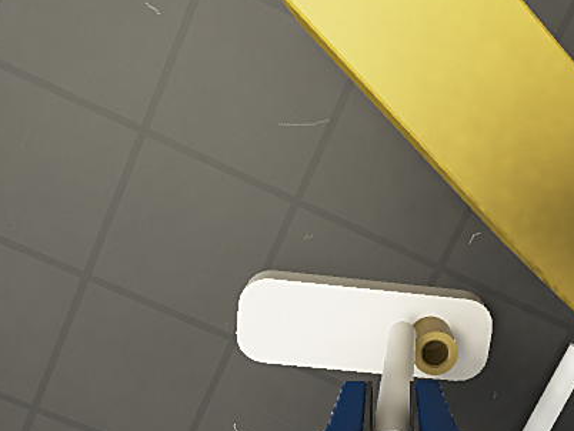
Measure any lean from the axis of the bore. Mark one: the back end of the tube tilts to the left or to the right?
left
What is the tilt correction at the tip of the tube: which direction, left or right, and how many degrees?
Left, 6.5°
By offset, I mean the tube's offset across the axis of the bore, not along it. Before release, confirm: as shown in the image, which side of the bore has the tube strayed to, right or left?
Left
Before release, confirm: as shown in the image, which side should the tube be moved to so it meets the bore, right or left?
Right
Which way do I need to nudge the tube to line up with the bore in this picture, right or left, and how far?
Right, 8.0 mm
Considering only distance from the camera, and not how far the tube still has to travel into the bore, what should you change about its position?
Move it farther from the camera
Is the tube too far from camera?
No
